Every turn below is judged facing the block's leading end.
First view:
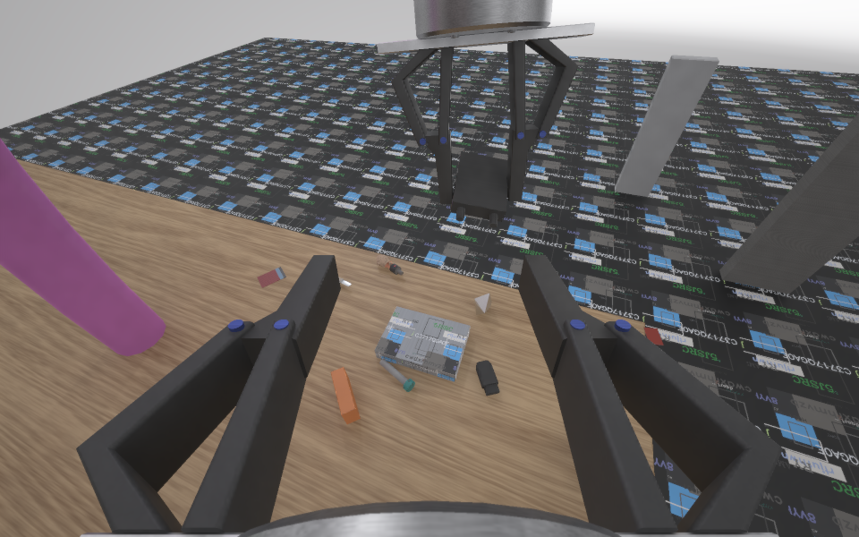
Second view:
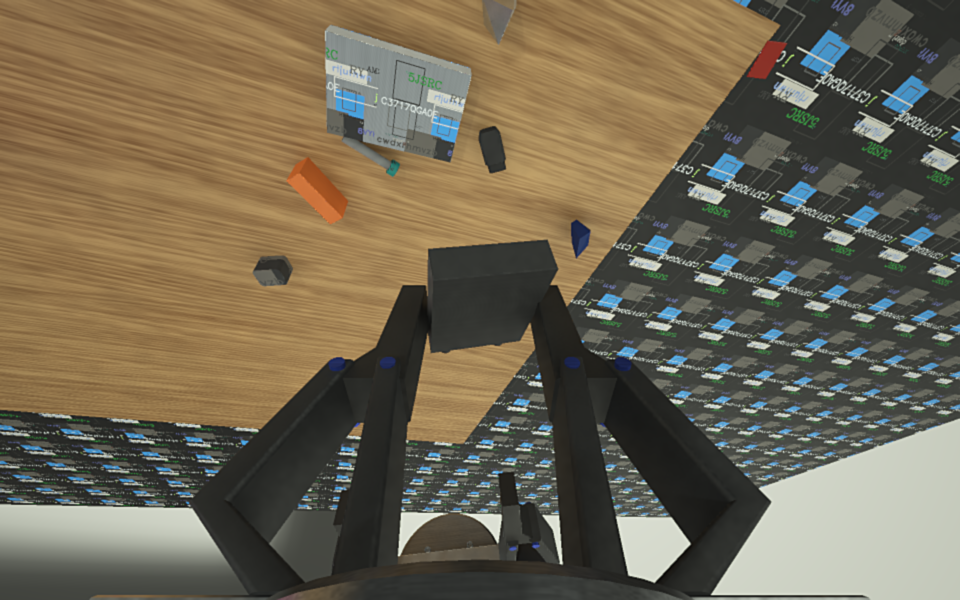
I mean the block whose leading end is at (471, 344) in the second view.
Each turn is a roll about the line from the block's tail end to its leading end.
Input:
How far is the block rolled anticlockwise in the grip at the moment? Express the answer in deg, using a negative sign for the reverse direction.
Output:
-11
